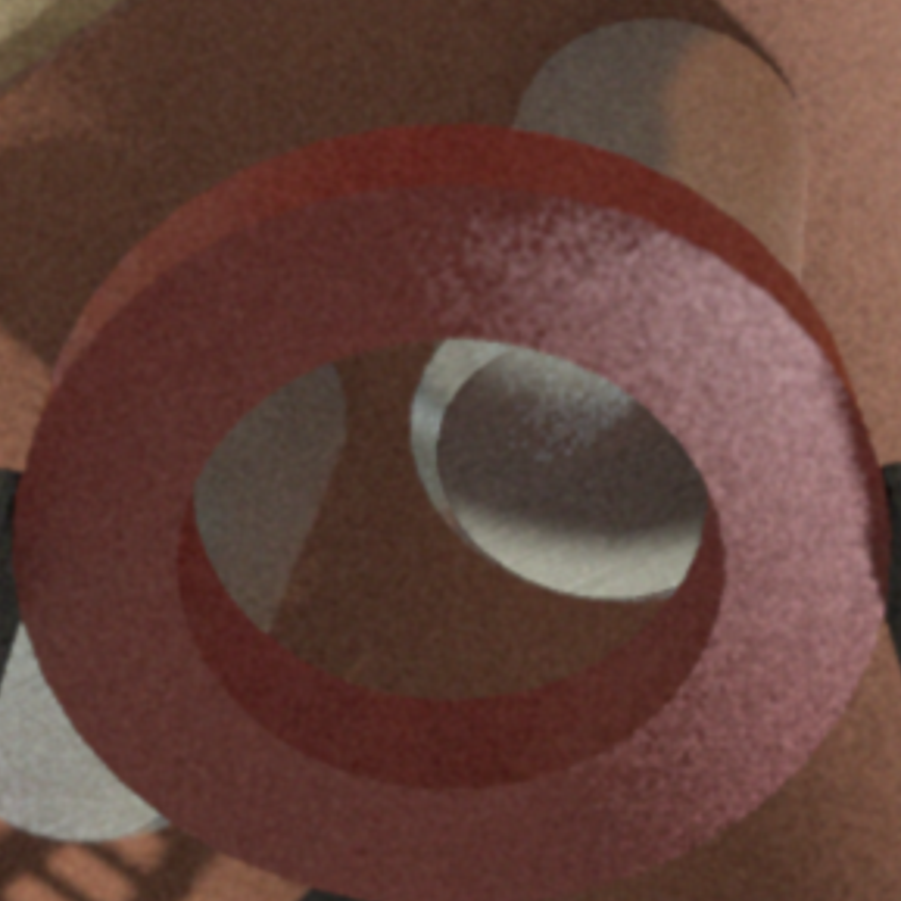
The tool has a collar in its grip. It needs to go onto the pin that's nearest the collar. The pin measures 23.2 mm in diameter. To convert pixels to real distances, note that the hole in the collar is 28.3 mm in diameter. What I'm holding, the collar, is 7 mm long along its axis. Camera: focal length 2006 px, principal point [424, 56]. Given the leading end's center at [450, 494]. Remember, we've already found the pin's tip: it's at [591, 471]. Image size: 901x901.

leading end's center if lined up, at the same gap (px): [564, 597]
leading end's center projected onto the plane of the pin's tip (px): [487, 376]

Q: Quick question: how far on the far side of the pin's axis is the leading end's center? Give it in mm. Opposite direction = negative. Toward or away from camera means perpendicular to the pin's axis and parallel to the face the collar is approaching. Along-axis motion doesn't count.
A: -4.7

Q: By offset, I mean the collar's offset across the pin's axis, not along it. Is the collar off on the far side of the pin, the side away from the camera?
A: No
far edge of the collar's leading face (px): [379, 807]
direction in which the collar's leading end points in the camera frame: [0.01, -0.39, 0.92]
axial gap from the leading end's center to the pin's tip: 11.5 mm

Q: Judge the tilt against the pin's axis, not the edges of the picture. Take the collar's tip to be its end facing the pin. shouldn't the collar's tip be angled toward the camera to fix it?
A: yes

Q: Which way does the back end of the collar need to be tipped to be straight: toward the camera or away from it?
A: The back end needs to be tipped away from the camera.
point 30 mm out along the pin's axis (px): [508, 855]

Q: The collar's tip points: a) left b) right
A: a

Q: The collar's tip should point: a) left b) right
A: b
